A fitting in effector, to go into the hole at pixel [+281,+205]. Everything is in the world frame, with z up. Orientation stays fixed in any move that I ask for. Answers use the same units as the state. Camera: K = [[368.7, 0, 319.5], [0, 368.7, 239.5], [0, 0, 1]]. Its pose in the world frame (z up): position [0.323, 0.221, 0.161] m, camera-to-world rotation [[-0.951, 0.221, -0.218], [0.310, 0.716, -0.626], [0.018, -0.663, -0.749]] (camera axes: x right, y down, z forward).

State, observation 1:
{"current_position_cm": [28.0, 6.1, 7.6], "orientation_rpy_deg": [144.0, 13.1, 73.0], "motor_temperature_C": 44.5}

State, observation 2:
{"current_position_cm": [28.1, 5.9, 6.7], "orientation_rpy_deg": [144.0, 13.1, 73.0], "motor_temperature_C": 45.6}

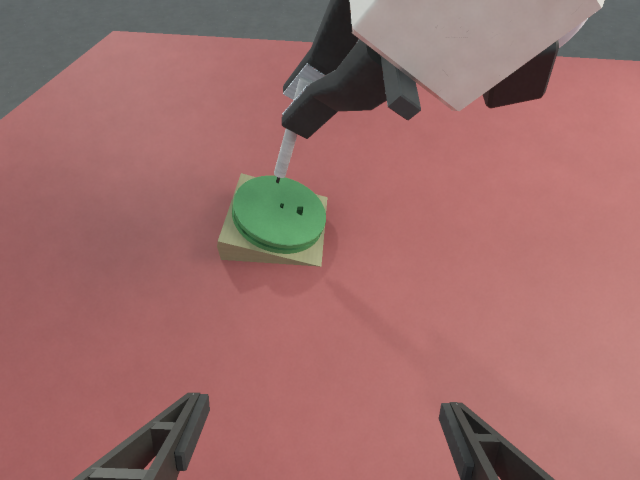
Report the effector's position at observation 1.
[28.0, 6.1, 7.6]
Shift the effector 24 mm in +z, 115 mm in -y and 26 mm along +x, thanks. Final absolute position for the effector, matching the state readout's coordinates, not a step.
[30.7, -5.6, 9.1]
